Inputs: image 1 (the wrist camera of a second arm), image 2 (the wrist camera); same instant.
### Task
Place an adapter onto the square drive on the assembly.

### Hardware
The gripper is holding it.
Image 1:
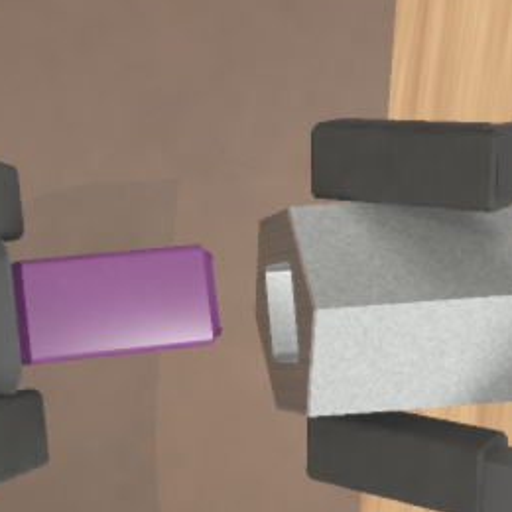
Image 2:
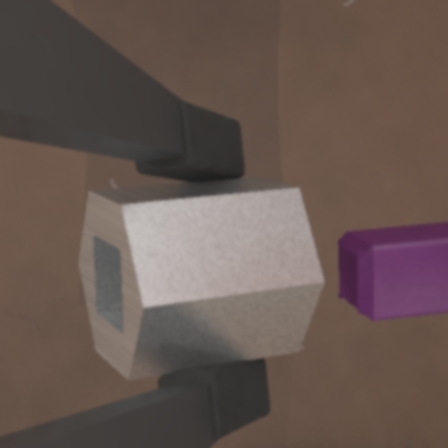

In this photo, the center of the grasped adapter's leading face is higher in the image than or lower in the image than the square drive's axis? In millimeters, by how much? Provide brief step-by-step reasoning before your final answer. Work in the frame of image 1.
Leading end at [281, 312], square drive at [202, 295]
Gap along the axis ≈ 11.6 mm
Pushed straight on, it lands at [200, 321]
Its miss has a component of 25.1 px toward the bottom of the picture
Scale that way ≈ 7.69 px/mm
Offset = 25.1 / 7.69 = 3.3 mm
Final answer: 3.3 mm lower

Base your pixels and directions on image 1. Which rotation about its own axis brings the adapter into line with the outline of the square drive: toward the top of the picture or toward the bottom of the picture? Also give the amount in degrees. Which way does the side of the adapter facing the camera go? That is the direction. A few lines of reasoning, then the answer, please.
Across its leading end, its midline runs from [272, 213] to [290, 413]
Matched to the square drive, that would run from [271, 213] to [291, 413]
So it's rolled about 0°
Final answer: 0°

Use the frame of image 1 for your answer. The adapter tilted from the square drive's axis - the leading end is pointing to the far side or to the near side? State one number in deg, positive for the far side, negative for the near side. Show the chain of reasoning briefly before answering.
Leading end at [281, 312]
20 mm back along its center line: [432, 301]
If it were straight, that would be at [416, 298]
The difference has a component of 18.3 px to the near side
At about 4.32 px/mm, that's 18.3 / 4.32 = 4.2 mm
Its back end leans asin(4.2 / 20) = 12° that way, so its leading end points to the far side
Final answer: +12

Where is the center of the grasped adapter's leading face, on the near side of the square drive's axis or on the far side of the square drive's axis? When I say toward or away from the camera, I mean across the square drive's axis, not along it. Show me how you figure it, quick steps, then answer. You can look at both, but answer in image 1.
Image 1: leading end at [281, 312], square drive at [202, 295]
Image 2: leading end at [276, 261], square drive at [347, 276]
Let g be the gap along the axis, d the offset away from image 1's camera, and s the offset downward in image 1
s ≈ 3.3 mm
In image 1 it looks 10.0 mm out along the axis: 0.92 g - 0.39 d = 10.0
In image 2 it looks 11.2 mm out along the axis: 0.94 g + 0.33 d - 0.09 s = 11.2
Solving: g = 11.6 mm, d = 1.8 mm
Final answer: far side
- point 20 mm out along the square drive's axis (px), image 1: [342, 281]
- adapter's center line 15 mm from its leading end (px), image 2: [193, 272]
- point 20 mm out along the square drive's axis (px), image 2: [230, 288]
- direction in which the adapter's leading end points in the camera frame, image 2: [0.92, -0.11, 0.37]
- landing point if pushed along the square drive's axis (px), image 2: [343, 254]

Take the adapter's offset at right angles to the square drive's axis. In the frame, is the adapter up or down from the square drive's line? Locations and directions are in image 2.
It's up from the line in the frame.

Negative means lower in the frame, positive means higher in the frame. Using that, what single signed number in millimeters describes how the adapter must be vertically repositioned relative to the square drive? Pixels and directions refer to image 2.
-3.6 mm
